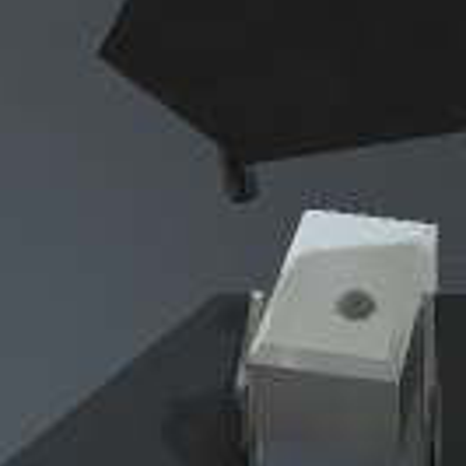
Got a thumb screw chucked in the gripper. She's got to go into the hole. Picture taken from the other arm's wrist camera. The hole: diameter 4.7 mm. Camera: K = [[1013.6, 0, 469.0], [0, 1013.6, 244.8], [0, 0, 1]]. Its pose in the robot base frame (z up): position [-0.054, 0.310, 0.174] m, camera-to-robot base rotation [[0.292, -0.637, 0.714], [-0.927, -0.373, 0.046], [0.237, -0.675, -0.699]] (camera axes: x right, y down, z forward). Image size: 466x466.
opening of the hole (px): (356, 304)
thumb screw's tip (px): (242, 193)
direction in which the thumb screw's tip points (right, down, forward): [-0.03, 0.70, 0.72]
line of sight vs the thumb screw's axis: 48.0°
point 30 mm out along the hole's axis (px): (345, 103)
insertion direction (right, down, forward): [-0.04, 0.74, 0.67]
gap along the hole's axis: 9.4 mm
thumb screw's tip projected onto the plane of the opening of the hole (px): (250, 248)
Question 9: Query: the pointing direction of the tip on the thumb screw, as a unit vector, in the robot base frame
[0.06, -0.20, -0.98]
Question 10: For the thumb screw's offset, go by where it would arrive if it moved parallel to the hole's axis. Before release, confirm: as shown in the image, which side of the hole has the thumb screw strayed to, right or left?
Left
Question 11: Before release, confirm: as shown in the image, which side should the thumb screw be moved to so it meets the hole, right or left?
Right
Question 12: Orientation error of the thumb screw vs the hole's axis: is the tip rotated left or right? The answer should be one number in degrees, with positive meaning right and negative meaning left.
1.3
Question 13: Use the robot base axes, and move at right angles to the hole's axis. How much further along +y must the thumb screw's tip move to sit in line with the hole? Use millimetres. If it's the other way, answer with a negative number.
-16.4
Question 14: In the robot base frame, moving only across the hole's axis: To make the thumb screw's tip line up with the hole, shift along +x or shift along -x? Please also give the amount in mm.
-x, 5.0 mm
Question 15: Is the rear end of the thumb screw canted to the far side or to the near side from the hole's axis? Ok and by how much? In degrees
Unclear from this view: probably between 22.0° to the near side and 12.0° to the far side. I'd look again from closer, or from another side.
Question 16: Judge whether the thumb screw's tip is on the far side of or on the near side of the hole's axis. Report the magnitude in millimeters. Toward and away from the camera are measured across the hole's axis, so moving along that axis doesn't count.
far side, 12.3 mm
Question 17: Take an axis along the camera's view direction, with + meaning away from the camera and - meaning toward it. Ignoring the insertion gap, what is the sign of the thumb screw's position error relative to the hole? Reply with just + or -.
+
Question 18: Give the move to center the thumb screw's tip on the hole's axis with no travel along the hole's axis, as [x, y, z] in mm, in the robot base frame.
[-5.0, -16.4, 3.5]
